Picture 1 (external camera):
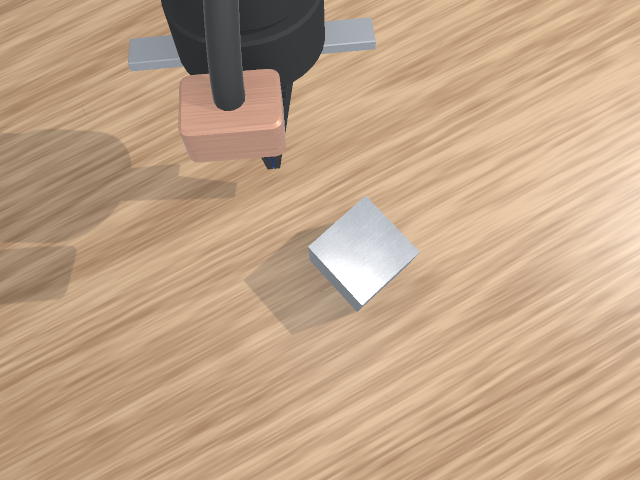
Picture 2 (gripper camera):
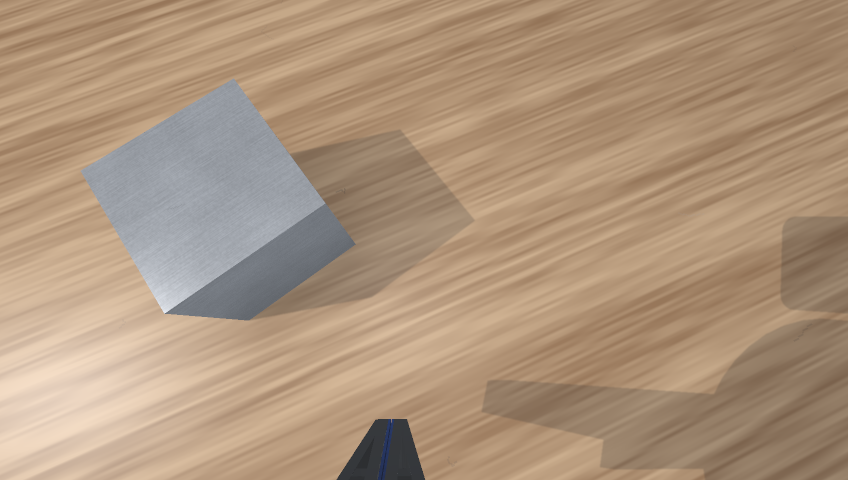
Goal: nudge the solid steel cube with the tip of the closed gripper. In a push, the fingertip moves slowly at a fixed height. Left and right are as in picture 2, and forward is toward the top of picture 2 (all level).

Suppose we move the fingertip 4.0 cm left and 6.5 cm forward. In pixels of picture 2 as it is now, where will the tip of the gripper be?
(268, 213)

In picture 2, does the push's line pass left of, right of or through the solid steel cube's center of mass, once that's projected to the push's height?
Right of it

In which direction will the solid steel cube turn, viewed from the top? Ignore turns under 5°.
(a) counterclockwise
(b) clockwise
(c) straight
a

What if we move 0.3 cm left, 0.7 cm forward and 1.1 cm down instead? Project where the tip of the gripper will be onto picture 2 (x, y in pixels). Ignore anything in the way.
(386, 403)

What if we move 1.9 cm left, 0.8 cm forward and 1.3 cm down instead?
(334, 401)

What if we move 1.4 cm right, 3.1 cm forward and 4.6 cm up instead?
(452, 317)

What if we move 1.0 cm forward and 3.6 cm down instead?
(398, 384)

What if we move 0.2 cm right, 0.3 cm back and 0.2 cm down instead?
(399, 448)
